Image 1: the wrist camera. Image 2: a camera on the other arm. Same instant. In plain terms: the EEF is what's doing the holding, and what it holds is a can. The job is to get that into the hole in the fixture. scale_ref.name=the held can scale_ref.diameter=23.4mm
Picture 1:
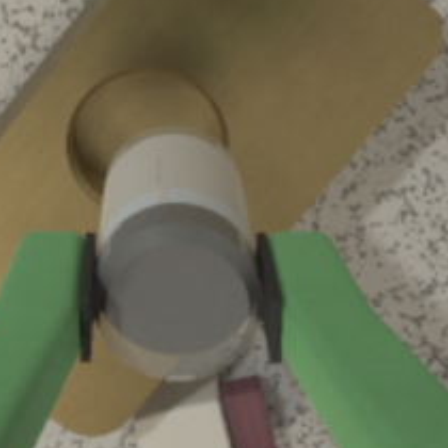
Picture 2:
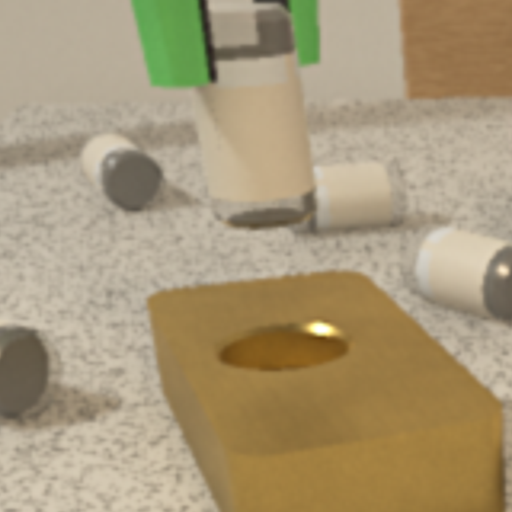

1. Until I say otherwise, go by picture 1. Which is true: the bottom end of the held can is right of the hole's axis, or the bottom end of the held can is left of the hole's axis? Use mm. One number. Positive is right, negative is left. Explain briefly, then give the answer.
Leading end at x=172, y=185, hole at x=147, y=145
Gap along the axis ≈ 28.5 mm
Pushed straight in, it lands at x=168, y=126
Its miss has a component of 22.0 px right
Scale that way ≈ 5.02 px/mm
Offset = 22.0 / 5.02 = 4.4 mm
Final answer: 4.4

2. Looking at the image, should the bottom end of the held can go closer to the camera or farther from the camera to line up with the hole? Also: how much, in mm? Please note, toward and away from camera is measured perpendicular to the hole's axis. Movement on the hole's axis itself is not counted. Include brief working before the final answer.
Picture 1: leading end at x=172, y=185, hole at x=147, y=145
Picture 2: leading end at x=267, y=218, hole at x=284, y=346
Let g be the gap along the axis, d the offset away from picture 1's camera, and s the offset to the right in picture 1
s ≈ 4.4 mm
In picture 1 it looks 7.0 mm out along the axis: 0.37 g + 0.93 d - 0.02 s = 7.0
In picture 2 it looks 28.8 mm out along the axis: 0.95 g - 0.21 d + 0.25 s = 28.8
Solving: g = 28.3 mm, d = -3.7 mm
Final answer: 3.7 mm farther

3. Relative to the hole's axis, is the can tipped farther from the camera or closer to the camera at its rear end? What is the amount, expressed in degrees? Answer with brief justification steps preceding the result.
If it were straight, the can would be seen about 24° from end-on
It's seen about 22° from end-on
Its rear end leans 24 - 22 = 2° closer to the camera, so its leading end points farther from the camera
Final answer: 2 degrees closer
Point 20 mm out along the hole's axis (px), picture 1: x=148, y=186
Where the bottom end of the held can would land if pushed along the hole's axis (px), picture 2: x=282, y=338
